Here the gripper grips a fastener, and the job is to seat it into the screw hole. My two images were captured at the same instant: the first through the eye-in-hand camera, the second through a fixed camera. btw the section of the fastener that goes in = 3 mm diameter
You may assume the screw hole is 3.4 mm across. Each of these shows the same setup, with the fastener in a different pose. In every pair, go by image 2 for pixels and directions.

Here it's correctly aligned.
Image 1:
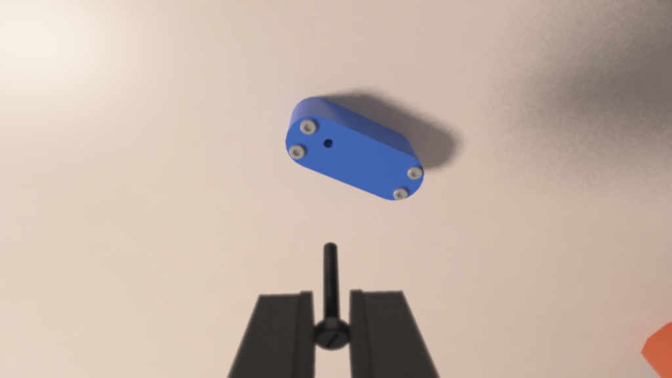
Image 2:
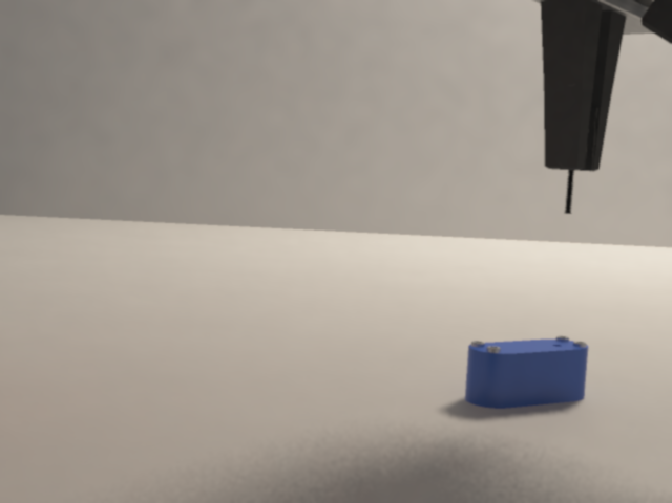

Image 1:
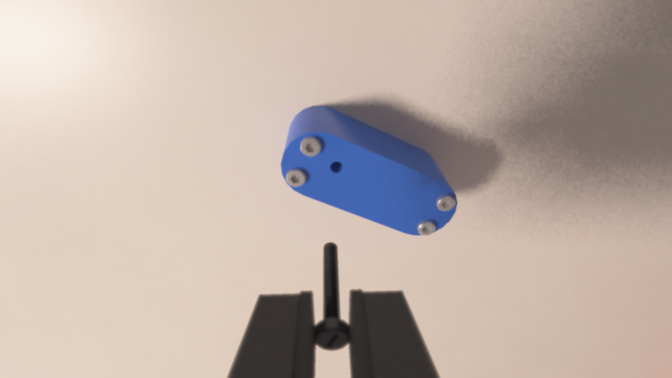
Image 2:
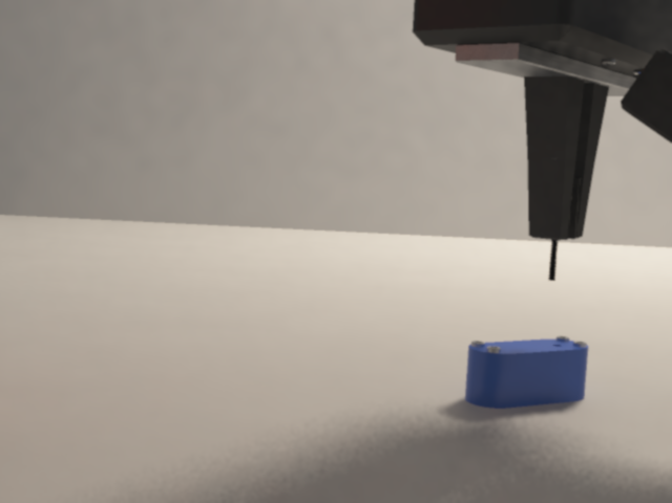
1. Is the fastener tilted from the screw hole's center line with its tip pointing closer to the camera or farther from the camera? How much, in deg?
0 degrees
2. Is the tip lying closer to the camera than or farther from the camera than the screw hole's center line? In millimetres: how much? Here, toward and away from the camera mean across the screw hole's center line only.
3.9 mm farther
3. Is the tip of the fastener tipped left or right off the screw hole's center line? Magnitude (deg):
0 degrees
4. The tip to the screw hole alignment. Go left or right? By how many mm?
4.1 mm right
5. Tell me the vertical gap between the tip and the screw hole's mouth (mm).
24.9

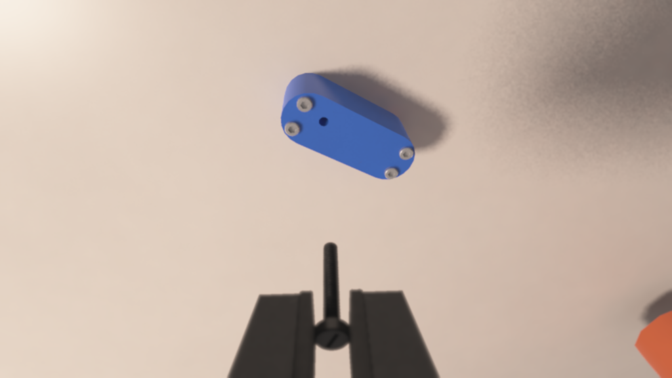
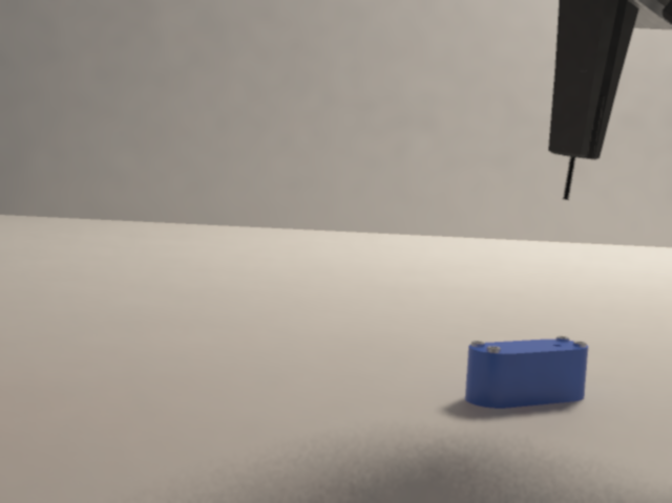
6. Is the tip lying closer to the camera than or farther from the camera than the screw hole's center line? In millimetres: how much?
1.0 mm farther
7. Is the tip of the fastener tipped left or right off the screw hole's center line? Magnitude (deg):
5 degrees left
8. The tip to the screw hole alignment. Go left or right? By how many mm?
1.2 mm right
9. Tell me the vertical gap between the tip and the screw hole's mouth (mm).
56.8
